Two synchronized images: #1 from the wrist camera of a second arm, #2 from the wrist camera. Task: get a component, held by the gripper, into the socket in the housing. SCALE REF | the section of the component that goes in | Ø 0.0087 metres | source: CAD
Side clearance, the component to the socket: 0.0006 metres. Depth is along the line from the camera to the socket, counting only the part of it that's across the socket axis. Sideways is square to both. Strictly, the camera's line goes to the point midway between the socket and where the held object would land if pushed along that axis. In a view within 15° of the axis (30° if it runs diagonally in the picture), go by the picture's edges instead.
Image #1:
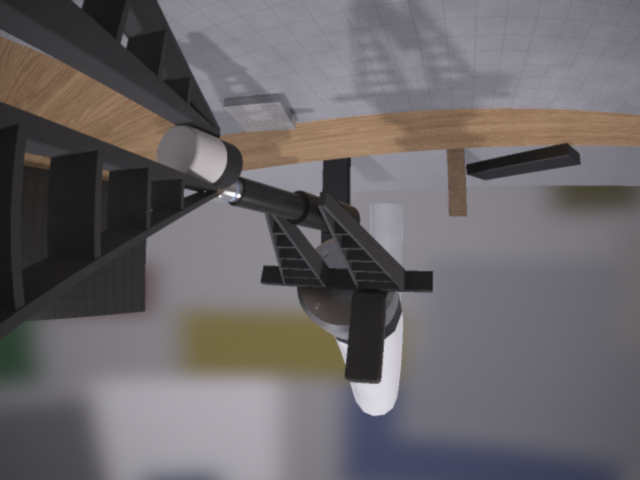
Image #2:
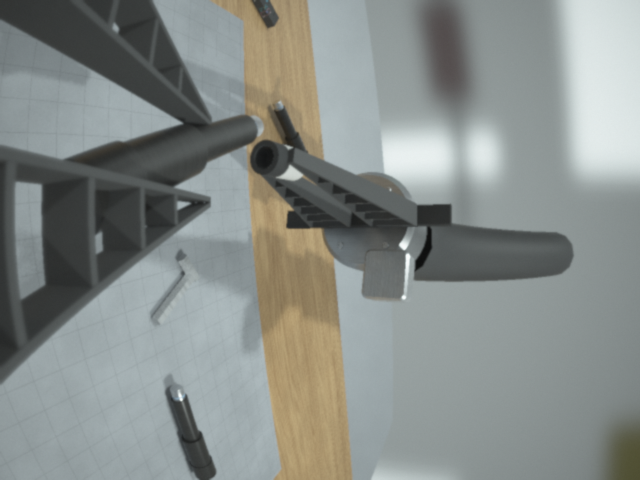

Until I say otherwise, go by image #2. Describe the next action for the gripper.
Tilt the component's back end 18° up in the image and 17° farther from the camera, pivoting on its tip. Move the component 11 mm down in the image and 1 mm farther from the camera. Then slide it straight in.
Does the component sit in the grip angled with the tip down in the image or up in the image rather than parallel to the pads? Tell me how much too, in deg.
Up, 23°
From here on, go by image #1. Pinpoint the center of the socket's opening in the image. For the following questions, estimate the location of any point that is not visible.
x=222, y=165
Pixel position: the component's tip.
x=218, y=186
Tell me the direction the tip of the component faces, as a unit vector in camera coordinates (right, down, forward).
[-0.63, -0.12, -0.77]
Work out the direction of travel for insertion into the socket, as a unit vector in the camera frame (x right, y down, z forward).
[-0.28, 0.03, -0.96]
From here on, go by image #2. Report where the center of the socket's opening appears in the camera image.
x=263, y=157
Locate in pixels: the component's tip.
x=254, y=126
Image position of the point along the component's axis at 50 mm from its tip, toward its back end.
x=169, y=157
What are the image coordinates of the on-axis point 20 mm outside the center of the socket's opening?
x=231, y=149
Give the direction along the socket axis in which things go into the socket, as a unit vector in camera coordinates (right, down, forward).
[0.47, -0.05, 0.88]
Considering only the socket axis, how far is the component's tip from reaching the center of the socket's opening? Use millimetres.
13 mm
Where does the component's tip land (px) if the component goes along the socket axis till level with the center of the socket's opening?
x=273, y=133
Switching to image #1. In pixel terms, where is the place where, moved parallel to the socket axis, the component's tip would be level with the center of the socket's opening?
x=198, y=182
